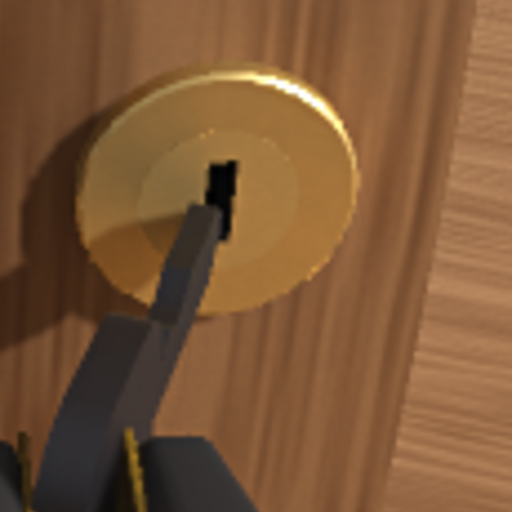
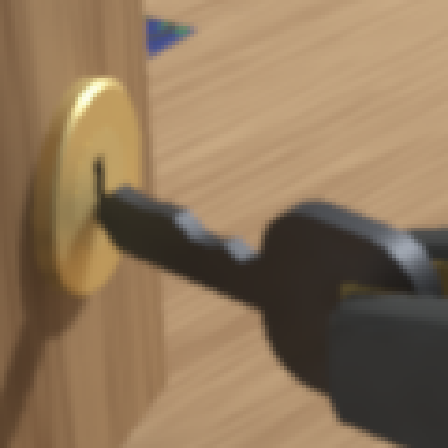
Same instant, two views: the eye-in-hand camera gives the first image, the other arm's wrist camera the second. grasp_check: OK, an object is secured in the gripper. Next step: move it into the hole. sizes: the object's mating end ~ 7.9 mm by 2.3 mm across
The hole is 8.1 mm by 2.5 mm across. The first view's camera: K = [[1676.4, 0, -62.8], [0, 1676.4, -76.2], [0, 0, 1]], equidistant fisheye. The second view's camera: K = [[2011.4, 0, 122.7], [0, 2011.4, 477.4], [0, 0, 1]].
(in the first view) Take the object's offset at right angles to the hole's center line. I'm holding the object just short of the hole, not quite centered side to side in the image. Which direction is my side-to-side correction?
Rightward.
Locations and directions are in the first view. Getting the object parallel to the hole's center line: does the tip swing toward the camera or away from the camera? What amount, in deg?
7 deg toward
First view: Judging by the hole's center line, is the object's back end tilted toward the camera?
Yes
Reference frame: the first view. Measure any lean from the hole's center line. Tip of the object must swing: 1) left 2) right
1
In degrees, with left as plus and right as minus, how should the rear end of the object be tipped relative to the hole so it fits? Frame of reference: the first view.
-20°
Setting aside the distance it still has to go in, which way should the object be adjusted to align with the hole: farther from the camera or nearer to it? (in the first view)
Nearer
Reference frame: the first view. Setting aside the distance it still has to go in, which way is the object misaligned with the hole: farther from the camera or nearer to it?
Farther
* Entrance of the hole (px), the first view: (219, 202)
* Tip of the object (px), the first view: (207, 223)
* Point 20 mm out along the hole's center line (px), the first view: (261, 343)
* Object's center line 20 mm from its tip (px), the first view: (150, 359)
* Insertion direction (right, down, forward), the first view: [-0.01, -0.38, 0.92]
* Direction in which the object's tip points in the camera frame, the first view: [0.34, -0.36, 0.87]
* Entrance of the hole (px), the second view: (100, 189)
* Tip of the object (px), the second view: (102, 207)
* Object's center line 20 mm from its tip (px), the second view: (235, 263)
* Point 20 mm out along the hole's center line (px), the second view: (267, 213)
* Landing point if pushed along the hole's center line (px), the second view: (97, 207)
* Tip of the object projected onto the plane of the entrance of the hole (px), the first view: (206, 219)
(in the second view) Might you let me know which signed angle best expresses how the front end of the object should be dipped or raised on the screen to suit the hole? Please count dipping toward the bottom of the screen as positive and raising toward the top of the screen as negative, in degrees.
+11°
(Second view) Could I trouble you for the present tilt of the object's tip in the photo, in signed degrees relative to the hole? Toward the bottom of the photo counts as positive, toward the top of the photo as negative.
-11°
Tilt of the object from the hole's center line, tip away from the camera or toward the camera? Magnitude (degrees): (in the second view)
18 deg away
